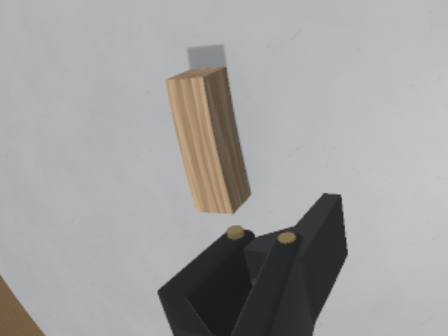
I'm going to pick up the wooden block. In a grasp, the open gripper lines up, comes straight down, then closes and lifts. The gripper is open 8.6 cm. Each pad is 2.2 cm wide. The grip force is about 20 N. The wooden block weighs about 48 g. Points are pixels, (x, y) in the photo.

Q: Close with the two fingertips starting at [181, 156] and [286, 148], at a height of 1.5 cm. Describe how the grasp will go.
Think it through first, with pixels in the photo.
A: Way in: clear.
The fingers overlap it by 1.4 cm from their tips.
Width at the pads: 3.1 cm
Once gripped, the pads press on it head-on.
Weight: about 48 g
Center of mass: [209, 141], 0.9 cm horizontally from the middle of where it's gripped
The pads can hold that.
Answer: It's held firmly, and lifts cleanly.
